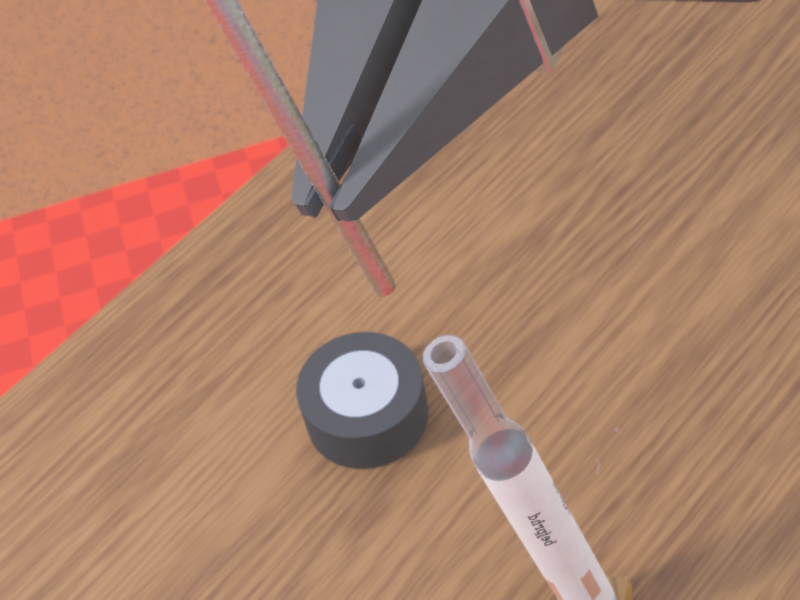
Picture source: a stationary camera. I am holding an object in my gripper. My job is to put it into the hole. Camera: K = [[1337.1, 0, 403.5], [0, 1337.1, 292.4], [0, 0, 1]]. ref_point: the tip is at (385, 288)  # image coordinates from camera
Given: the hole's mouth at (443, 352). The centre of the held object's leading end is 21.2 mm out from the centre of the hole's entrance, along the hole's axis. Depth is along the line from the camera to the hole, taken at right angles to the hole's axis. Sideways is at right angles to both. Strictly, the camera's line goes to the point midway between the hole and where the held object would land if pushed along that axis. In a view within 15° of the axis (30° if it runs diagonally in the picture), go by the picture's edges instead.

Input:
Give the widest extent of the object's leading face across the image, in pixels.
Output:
23 px
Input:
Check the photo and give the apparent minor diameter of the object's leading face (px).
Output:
15 px
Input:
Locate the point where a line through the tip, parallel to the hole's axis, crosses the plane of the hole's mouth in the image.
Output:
(420, 345)
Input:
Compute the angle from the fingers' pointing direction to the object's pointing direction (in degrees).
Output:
86 degrees
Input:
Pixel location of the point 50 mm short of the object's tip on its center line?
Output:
(287, 117)
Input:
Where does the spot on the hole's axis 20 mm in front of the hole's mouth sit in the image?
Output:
(411, 297)
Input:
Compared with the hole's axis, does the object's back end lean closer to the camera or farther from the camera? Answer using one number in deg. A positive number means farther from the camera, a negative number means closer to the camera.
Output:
+2
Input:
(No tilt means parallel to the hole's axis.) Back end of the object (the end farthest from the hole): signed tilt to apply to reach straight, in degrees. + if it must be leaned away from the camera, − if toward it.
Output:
-2°
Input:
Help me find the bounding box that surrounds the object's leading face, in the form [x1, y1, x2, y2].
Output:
[375, 279, 396, 296]
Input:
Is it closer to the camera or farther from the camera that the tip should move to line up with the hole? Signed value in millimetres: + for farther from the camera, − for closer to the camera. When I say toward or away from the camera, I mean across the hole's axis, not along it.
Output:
-5.3
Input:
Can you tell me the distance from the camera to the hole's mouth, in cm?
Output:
29.9 cm
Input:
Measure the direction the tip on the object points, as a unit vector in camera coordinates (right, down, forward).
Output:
[0.36, 0.65, 0.67]
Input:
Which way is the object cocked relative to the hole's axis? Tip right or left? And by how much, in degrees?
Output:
left, 1 degree
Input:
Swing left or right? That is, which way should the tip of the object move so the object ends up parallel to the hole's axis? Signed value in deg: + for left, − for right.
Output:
-1
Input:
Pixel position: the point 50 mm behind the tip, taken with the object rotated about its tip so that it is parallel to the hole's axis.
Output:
(286, 124)
